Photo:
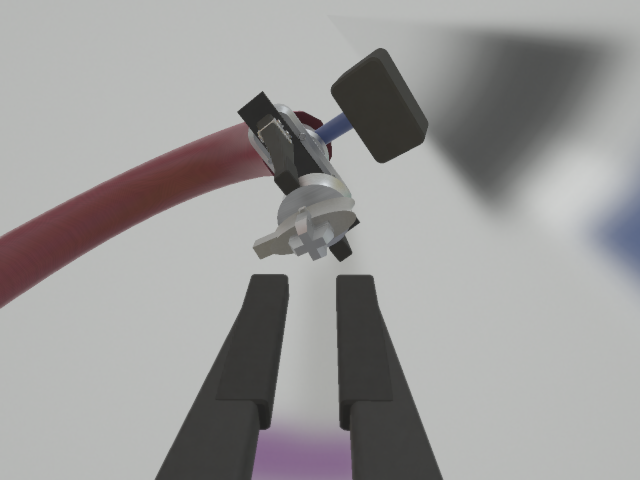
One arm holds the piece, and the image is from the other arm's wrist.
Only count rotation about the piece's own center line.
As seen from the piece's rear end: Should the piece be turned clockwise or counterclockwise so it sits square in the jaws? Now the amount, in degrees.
clockwise, 10°
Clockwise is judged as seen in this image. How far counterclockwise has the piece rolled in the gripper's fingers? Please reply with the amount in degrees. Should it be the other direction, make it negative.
-10
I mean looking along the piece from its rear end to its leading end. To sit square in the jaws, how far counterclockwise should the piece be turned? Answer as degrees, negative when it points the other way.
-10
